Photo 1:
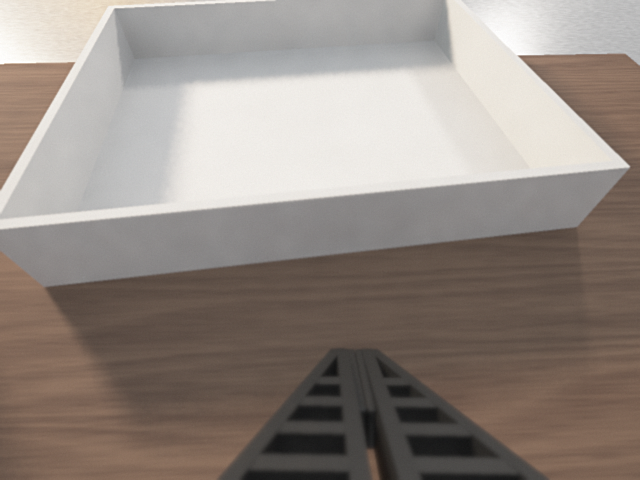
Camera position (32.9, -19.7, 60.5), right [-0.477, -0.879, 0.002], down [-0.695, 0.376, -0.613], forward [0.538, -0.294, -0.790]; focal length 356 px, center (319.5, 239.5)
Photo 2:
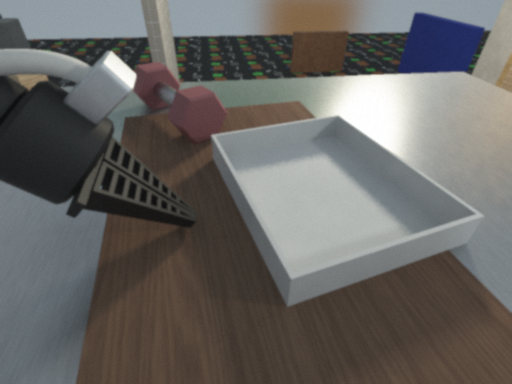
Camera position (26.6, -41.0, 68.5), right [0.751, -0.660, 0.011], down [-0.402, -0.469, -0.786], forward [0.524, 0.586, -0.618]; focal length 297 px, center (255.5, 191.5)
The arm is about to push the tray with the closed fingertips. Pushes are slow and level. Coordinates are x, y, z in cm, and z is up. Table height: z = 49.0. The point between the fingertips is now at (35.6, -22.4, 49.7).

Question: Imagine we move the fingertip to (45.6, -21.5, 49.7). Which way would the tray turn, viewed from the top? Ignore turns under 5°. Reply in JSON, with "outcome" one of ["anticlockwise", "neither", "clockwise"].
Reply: {"outcome": "clockwise"}
